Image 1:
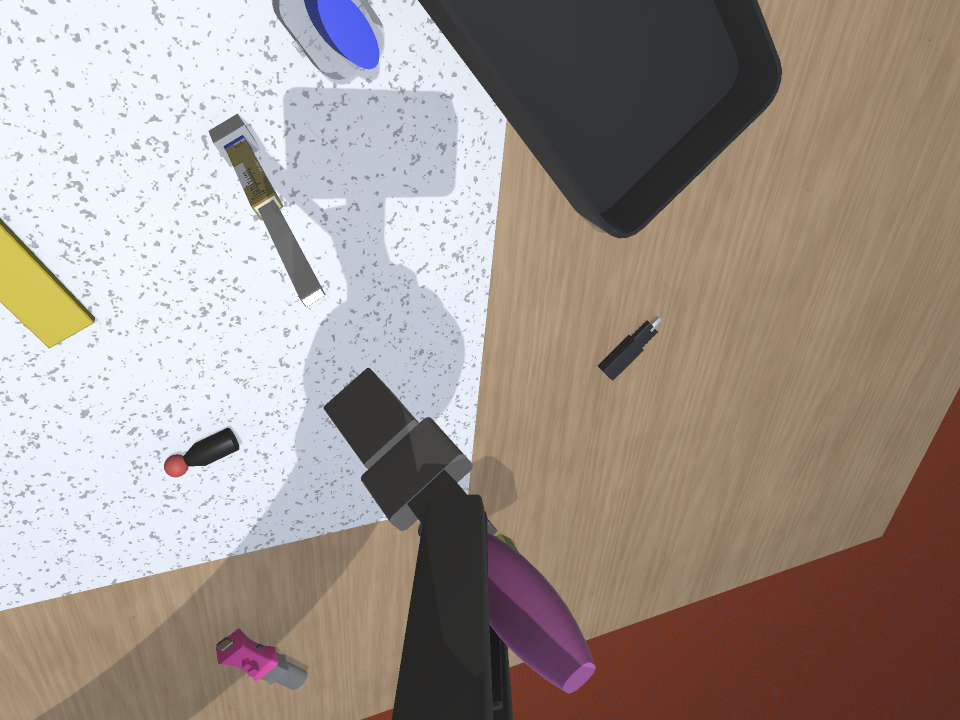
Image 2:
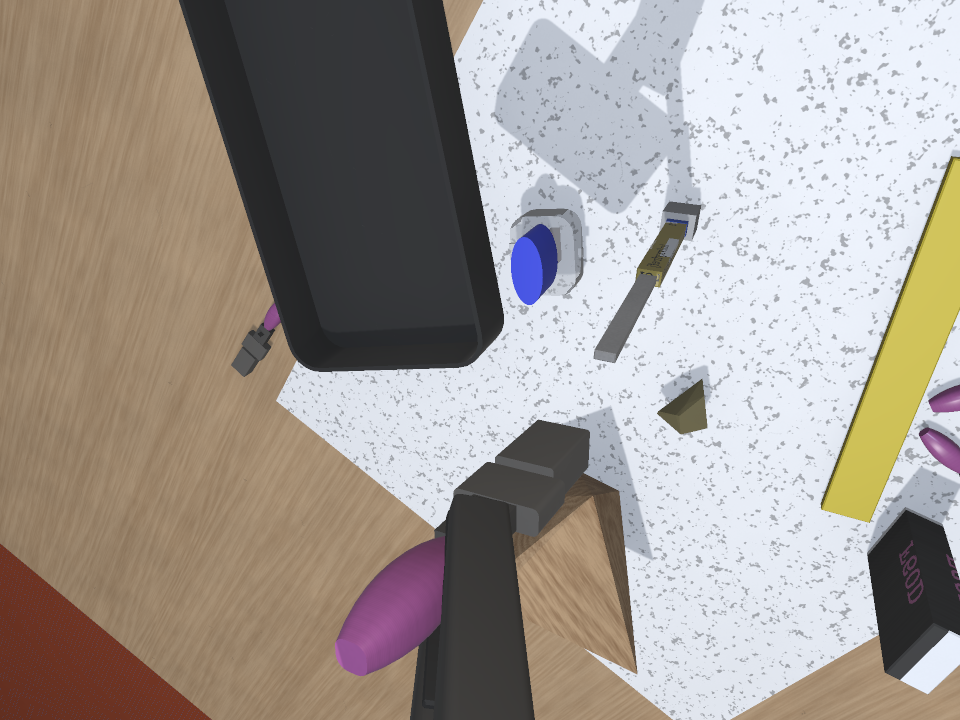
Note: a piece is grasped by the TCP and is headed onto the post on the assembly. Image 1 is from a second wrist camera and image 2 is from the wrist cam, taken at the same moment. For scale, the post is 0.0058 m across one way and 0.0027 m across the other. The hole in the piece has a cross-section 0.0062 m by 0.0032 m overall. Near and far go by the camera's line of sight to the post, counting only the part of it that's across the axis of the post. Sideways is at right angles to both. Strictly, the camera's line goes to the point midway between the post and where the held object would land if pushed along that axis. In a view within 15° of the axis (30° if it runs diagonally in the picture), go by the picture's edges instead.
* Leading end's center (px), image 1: (356, 398)
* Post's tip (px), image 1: (313, 297)
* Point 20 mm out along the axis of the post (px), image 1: (332, 336)
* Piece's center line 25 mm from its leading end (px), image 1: (417, 474)
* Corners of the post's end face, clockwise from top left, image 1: (300, 300), (320, 287), (326, 295), (306, 308)
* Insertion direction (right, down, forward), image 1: [-0.40, -0.50, 0.77]
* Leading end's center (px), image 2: (562, 443)
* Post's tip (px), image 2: (604, 356)
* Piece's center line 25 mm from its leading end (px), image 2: (508, 498)
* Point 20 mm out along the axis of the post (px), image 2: (585, 390)
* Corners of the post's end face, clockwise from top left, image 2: (594, 350), (616, 354), (614, 363), (592, 359)
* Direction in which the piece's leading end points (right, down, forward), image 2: [0.48, -0.29, 0.83]
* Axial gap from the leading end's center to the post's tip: 44 mm
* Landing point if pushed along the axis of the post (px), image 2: (608, 357)
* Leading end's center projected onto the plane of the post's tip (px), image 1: (309, 300)
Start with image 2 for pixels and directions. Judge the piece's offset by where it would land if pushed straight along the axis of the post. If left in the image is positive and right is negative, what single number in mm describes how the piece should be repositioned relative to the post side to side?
+1 mm
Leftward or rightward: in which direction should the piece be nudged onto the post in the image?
Leftward
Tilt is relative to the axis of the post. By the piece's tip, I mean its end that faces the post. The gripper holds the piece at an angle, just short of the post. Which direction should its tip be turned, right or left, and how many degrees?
Left, 9 degrees
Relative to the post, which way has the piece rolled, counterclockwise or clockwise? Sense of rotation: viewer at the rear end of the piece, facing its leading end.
Counterclockwise
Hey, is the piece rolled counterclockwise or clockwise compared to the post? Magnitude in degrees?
6 degrees counterclockwise
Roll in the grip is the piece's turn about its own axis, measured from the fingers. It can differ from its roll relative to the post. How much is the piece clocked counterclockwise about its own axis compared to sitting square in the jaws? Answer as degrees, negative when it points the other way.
+21
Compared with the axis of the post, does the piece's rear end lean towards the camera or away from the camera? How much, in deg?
3 degrees towards
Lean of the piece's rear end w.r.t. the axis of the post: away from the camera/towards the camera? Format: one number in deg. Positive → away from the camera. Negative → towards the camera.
-3
